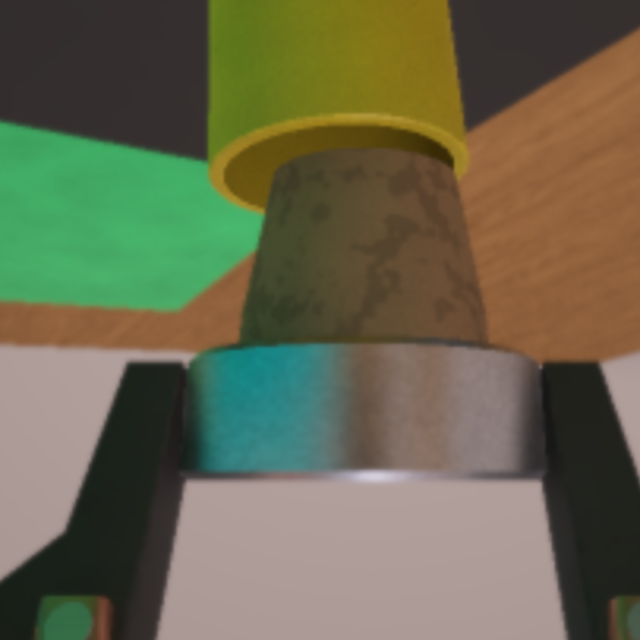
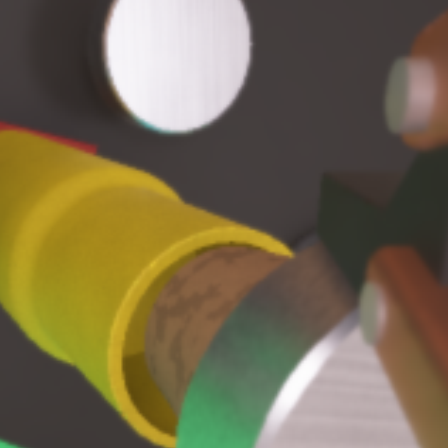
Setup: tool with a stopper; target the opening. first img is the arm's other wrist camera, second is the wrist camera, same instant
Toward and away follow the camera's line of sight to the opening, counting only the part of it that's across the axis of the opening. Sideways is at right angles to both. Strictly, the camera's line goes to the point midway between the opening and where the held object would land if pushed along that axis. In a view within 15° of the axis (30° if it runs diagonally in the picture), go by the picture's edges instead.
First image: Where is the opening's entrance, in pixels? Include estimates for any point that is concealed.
(339, 175)
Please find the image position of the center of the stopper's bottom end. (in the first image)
(364, 181)
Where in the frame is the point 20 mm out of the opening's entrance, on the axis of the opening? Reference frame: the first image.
(348, 308)
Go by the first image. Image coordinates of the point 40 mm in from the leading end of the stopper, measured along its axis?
(363, 473)
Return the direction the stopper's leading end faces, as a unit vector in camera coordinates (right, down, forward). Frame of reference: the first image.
[0.00, -0.93, 0.37]
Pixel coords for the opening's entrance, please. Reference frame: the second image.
(218, 345)
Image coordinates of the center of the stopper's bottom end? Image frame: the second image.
(219, 327)
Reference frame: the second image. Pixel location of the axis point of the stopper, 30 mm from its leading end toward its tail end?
(348, 416)
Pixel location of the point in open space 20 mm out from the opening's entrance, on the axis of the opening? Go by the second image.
(289, 393)
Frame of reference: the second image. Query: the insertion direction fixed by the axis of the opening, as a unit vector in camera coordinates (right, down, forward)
[-0.41, -0.32, 0.86]
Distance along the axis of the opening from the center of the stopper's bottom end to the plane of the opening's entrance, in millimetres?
1.4 mm
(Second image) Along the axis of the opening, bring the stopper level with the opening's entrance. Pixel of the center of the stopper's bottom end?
(214, 325)
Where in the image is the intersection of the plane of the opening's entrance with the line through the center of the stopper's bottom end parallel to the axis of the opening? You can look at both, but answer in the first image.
(364, 172)
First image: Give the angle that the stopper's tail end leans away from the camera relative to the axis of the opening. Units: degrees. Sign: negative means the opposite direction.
3.4
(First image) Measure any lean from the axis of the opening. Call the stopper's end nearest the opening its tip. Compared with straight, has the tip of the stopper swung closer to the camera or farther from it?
closer
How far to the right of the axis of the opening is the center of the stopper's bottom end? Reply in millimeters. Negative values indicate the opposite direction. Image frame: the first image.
3.6
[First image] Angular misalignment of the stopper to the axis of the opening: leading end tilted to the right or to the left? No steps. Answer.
Right
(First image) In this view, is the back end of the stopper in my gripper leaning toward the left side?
Yes
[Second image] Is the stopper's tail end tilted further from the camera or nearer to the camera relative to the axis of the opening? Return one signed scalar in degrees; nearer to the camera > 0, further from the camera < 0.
-5.3
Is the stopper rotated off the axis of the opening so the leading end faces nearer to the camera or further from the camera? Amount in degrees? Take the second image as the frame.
Nearer, 5.3 degrees
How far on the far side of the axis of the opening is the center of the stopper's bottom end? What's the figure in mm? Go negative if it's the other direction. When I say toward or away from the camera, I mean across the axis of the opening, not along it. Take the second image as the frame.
-2.9
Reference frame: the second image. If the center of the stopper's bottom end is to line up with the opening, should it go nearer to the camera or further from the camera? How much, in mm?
Further, 2.9 mm
